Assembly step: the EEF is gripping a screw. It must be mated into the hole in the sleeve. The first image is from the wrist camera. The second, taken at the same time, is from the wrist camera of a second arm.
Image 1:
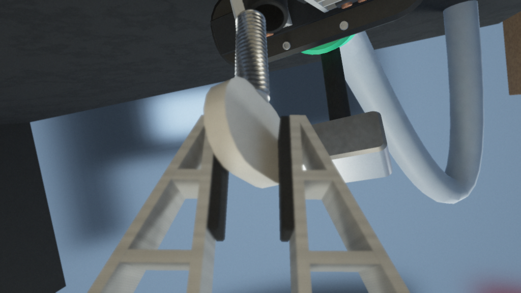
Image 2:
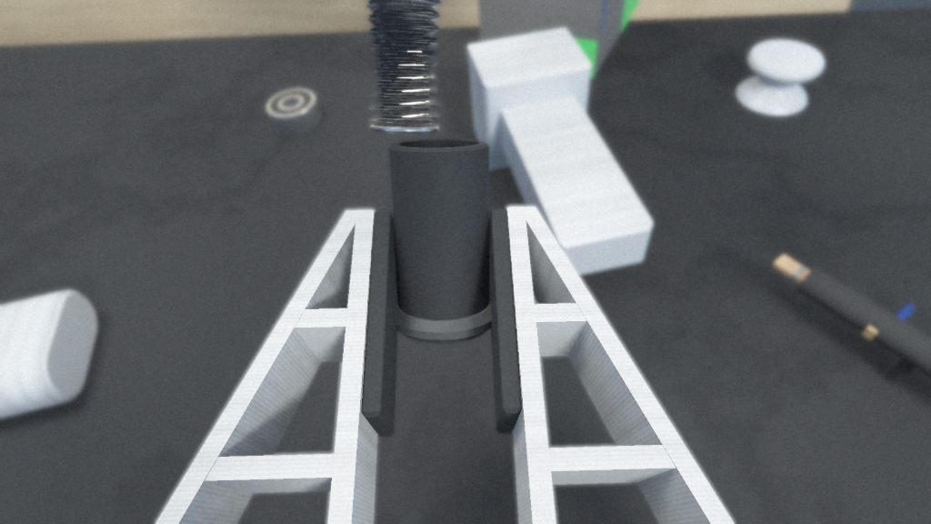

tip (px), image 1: (250,21)
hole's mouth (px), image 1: (267,18)
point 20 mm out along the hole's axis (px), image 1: (267,65)
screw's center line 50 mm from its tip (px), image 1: (253,161)
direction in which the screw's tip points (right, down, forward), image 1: [-0.03, -0.89, 0.45]
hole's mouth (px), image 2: (439,143)
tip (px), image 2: (404,130)
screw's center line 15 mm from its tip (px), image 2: (403,12)
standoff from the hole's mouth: 2 mm
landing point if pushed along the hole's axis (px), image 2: (405,142)
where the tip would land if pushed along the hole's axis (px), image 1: (250,17)
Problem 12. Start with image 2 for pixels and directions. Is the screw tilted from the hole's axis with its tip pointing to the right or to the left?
left
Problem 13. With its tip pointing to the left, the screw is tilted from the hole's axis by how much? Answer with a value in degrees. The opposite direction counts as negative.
2.5
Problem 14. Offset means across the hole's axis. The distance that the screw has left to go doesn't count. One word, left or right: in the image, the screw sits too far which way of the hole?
left
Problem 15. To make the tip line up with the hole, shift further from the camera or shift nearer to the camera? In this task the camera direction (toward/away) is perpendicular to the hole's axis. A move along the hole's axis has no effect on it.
nearer
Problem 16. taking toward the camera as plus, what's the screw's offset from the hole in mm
-3 mm
